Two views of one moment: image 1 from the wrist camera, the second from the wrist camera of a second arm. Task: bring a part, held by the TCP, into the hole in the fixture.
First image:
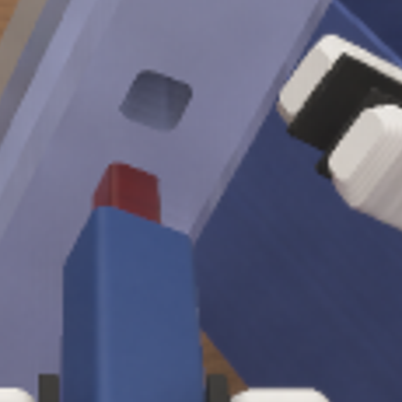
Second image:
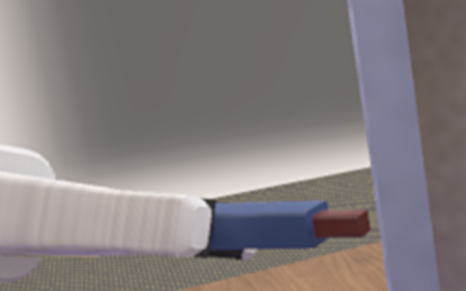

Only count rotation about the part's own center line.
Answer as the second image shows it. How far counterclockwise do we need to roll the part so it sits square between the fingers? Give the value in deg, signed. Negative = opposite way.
-22
